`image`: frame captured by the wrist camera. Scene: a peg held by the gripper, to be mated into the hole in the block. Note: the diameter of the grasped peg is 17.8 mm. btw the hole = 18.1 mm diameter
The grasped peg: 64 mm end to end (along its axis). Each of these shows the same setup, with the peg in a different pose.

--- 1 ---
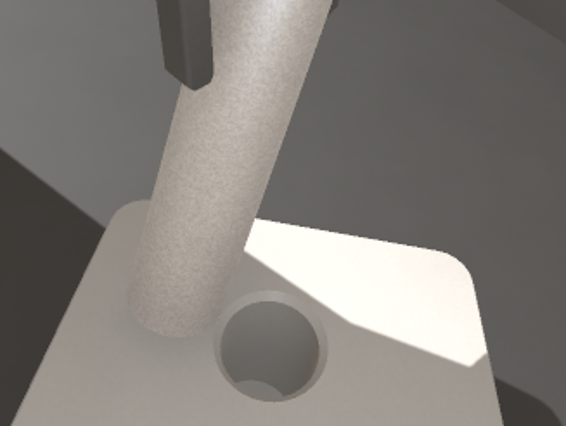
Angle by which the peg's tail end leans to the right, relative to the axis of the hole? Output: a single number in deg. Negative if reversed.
8
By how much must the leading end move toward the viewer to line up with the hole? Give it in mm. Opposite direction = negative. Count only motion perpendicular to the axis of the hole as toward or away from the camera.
5
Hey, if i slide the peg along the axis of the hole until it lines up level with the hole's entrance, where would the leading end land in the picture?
(176, 301)

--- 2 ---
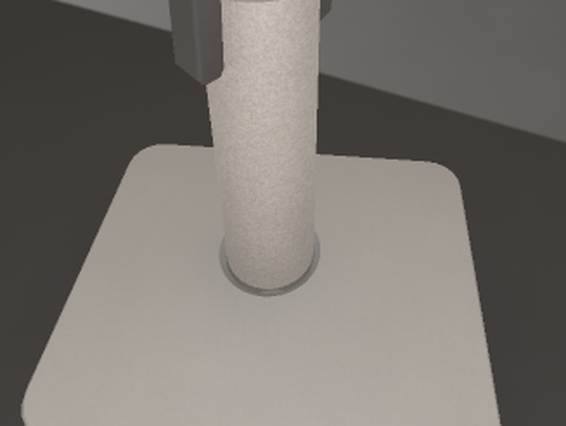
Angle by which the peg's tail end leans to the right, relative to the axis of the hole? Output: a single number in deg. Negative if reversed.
0
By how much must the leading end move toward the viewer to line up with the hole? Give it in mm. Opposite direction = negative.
0
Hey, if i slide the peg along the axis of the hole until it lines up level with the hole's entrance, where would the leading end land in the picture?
(270, 249)

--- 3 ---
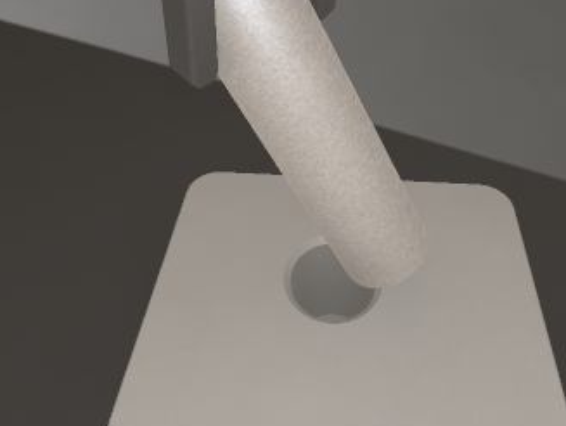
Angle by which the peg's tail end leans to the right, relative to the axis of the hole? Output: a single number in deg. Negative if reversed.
-24
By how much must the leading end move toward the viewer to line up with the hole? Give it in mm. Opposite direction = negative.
0
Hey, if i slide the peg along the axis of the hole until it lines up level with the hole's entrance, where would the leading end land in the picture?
(381, 280)
